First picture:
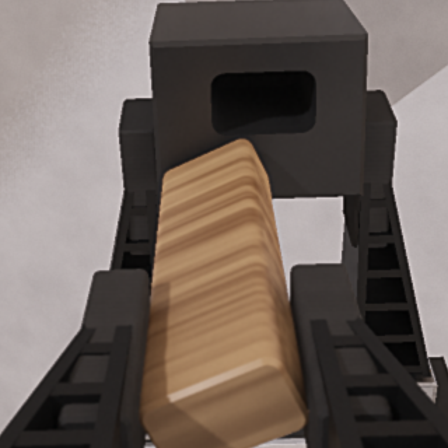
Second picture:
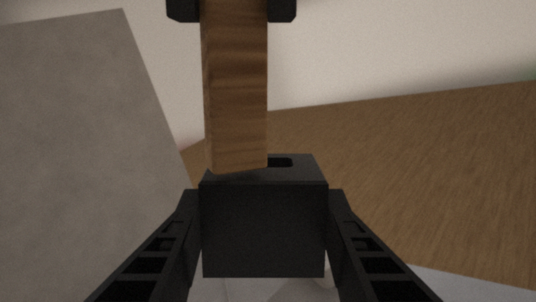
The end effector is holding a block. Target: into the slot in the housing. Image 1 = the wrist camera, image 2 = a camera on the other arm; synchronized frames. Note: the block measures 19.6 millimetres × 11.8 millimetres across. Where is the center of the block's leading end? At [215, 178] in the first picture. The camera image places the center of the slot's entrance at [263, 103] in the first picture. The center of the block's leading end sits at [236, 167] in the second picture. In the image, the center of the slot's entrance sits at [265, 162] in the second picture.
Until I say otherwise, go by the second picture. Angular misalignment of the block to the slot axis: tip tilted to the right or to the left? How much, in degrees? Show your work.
Tip at [236, 167]
50 mm back along its center line: [233, 13]
If it were straight, that would be at [233, 13]
The difference has a component of 0.0 px to the left
At about 3.23 px/mm, that's 0.0 / 3.23 = 0.0 mm
Its back end leans asin(0.0 / 50) = 0° that way
Answer: 0 degrees

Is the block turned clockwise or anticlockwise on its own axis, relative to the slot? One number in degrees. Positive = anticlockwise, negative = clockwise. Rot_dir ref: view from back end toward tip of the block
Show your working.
Across its tip, its midline runs from [210, 170] to [260, 164]
Matched to the slot, that would run from [210, 167] to [263, 167]
So it's rolled about 24° anticlockwise
Answer: 24

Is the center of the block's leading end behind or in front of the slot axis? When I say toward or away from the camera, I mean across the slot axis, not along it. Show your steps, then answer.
The second picture: tip at [236, 167], slot at [265, 162]
The first picture: tip at [215, 178], slot at [263, 103]
Let g be the gap along the axis, d the offset away from the second picture's camera, and s the offset to the right in the second picture
s ≈ -10.7 mm
In the second picture it looks -1.8 mm out along the axis: 0.96 g + 0.29 d + 0.01 s = -1.8
In the first picture it looks 13.0 mm out along the axis: 0.33 g - 0.93 d + 0.13 s = 13.0
Solving: g = 2.6 mm, d = -14.5 mm
Answer: in front

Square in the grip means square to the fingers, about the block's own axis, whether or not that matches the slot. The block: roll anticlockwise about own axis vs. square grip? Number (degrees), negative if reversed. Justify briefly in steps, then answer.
Across its tip, its midline runs from [210, 170] to [260, 164]
Square in the fingers, that would run from [210, 167] to [263, 167]
So it's rolled about 24° anticlockwise
Answer: 24
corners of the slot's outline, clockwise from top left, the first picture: [210, 73], [316, 69], [315, 132], [212, 136]
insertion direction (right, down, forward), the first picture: [0.01, -0.35, 0.94]
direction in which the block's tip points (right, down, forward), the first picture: [0.01, -0.35, 0.94]
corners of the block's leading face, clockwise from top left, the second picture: [206, 166], [255, 160], [266, 168], [215, 175]
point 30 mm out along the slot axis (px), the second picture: [265, 84]
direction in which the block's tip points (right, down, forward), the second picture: [0.00, 0.97, 0.25]
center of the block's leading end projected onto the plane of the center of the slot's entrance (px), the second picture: [236, 174]
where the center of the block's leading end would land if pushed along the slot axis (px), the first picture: [215, 172]
